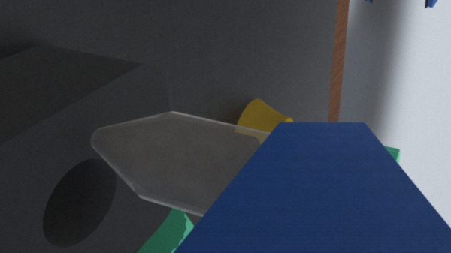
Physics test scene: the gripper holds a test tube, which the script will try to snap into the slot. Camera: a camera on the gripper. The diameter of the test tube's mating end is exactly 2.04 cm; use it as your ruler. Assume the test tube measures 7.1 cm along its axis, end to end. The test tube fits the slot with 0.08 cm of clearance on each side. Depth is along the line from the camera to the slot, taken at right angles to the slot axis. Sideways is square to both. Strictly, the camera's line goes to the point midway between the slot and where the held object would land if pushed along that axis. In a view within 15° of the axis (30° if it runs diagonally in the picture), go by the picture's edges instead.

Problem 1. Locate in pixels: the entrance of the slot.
(83, 201)
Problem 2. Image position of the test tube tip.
(98, 138)
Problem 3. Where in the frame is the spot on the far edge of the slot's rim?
(110, 206)
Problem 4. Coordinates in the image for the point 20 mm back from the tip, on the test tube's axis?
(169, 156)
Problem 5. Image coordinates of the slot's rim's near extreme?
(50, 195)
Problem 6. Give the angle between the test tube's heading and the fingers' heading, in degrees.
72.2
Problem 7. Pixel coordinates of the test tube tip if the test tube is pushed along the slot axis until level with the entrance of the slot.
(86, 134)
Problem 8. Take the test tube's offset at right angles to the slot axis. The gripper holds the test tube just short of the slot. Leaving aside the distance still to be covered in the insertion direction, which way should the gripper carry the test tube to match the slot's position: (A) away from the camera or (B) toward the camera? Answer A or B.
A
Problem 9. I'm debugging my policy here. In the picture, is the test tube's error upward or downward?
Upward
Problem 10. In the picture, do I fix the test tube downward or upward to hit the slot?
Fix it downward in the picture.
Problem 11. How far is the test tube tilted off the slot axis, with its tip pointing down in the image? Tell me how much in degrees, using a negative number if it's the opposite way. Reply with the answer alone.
0.1
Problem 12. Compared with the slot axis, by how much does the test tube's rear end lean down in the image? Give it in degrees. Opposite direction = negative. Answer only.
-0.1
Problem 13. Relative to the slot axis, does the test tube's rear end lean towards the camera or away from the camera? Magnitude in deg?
0.0°
